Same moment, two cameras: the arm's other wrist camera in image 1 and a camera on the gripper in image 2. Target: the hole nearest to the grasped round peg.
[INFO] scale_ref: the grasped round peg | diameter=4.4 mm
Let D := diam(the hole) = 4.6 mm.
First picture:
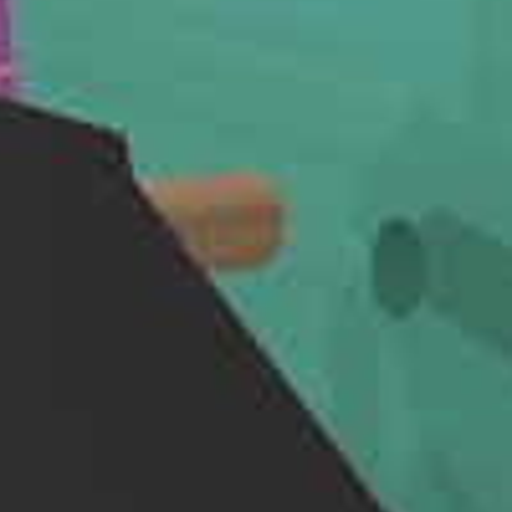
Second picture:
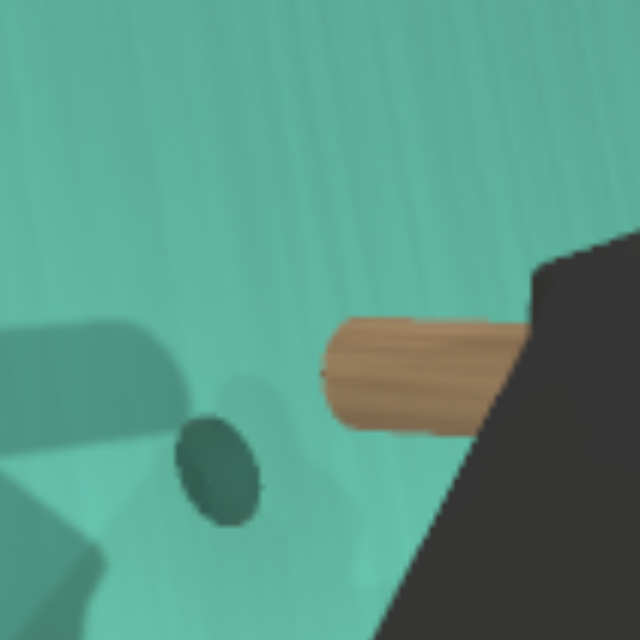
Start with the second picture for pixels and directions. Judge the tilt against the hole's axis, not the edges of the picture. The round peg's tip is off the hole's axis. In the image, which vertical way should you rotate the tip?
Down
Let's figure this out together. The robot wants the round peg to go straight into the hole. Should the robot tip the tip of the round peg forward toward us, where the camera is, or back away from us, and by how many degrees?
Forward toward us, 6.5 degrees.
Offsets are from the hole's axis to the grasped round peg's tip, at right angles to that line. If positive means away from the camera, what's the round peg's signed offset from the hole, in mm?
+2.7 mm
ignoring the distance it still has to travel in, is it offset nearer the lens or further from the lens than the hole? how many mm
further from the lens, 2.7 mm
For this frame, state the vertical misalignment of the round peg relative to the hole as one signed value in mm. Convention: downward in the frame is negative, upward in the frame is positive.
+1.5 mm
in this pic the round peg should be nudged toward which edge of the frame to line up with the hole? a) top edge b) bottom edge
b
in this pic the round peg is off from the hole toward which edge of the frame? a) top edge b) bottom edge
a
